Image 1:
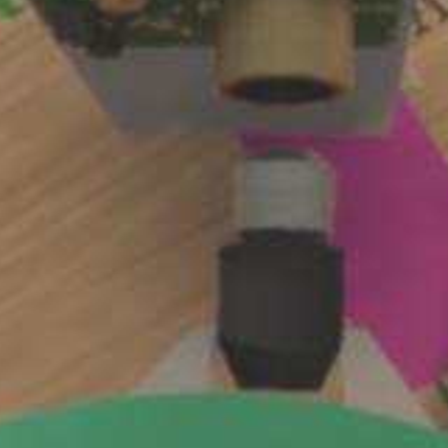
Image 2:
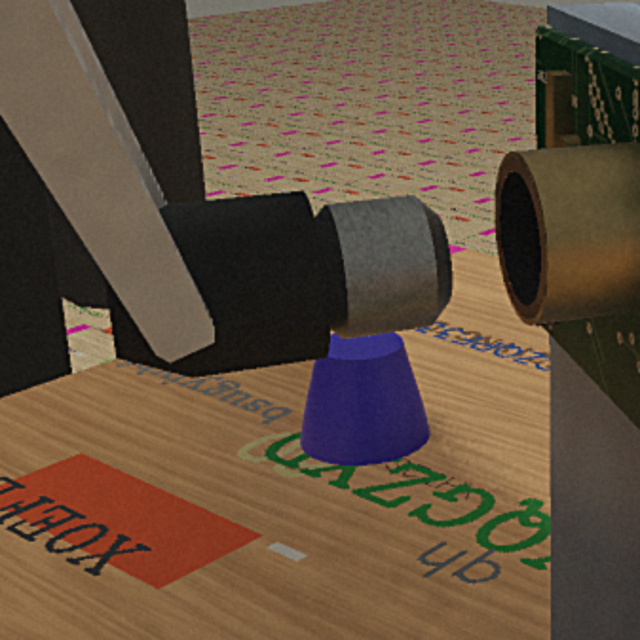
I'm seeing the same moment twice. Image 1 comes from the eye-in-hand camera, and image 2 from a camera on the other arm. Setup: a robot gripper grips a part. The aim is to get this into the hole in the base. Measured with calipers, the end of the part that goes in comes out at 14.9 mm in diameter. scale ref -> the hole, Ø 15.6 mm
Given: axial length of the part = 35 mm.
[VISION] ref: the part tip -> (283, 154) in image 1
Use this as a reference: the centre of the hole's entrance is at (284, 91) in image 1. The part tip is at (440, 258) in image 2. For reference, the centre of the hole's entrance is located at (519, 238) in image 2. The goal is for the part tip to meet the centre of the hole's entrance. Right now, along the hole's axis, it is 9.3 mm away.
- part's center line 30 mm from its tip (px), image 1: (279, 359)
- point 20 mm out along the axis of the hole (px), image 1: (281, 225)
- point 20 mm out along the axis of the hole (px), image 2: (343, 257)
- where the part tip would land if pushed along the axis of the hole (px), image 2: (520, 250)
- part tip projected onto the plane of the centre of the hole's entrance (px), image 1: (284, 93)

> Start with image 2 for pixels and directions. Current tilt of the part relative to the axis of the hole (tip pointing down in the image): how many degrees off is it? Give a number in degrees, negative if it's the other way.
-1

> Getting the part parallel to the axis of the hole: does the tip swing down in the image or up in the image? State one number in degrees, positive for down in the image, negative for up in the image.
1

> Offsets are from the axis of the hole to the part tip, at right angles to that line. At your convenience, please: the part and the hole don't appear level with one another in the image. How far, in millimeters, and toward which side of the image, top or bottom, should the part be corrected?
Toward the top, 1.3 mm

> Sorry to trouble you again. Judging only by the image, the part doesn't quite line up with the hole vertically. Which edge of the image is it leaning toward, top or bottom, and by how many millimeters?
Bottom, 1.3 mm

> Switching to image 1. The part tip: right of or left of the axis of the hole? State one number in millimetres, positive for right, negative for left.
0.1
